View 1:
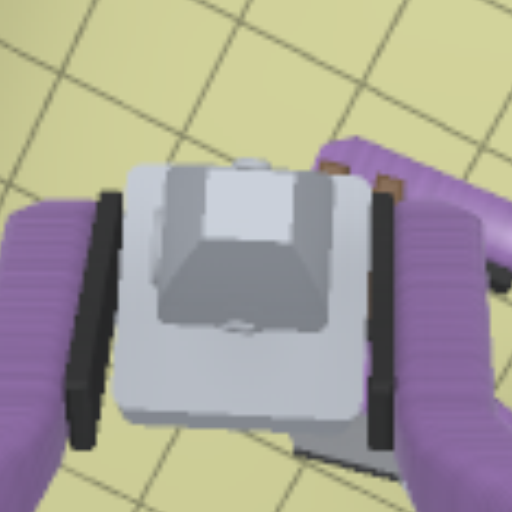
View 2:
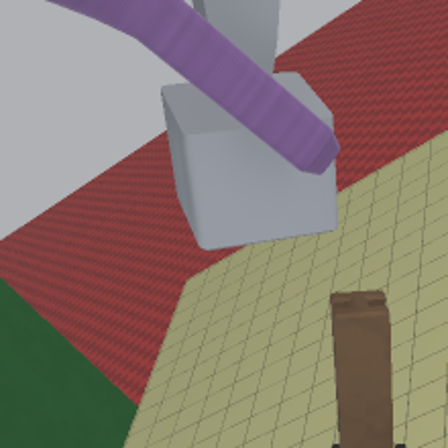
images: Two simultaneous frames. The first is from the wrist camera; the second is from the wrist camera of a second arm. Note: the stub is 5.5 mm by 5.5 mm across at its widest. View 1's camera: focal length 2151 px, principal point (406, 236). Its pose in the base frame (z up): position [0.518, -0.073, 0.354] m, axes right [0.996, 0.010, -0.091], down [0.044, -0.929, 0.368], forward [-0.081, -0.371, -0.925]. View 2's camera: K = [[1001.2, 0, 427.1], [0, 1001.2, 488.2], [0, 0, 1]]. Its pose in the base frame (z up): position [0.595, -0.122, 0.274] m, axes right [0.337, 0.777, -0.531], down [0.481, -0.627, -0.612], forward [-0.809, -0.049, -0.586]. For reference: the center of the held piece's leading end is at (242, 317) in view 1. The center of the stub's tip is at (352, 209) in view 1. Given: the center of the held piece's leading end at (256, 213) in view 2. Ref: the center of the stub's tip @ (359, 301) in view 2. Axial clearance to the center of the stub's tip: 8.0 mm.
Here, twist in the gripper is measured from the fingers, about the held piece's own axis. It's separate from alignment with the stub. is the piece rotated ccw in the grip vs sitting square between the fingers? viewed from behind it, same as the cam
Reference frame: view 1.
no
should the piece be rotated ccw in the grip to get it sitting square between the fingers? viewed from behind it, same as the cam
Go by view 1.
yes
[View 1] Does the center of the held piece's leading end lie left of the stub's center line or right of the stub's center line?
left
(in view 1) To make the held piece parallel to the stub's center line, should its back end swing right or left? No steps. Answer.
left
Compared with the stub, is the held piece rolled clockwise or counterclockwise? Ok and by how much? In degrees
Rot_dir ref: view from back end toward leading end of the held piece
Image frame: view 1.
12° counterclockwise
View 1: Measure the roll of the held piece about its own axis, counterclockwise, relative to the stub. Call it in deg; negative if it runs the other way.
12
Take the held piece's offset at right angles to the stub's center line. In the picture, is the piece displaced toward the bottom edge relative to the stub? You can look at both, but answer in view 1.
Yes
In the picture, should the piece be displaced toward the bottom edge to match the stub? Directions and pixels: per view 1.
No
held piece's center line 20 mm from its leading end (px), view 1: (245, 263)
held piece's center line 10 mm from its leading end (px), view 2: (245, 108)
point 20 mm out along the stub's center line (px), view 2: (349, 90)
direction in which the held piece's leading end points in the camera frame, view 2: [-0.01, 0.77, 0.64]
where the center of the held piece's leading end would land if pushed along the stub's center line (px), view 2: (264, 290)
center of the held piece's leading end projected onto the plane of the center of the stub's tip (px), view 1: (249, 336)
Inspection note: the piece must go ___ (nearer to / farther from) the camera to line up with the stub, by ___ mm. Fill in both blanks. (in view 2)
Nearer to, 4 mm
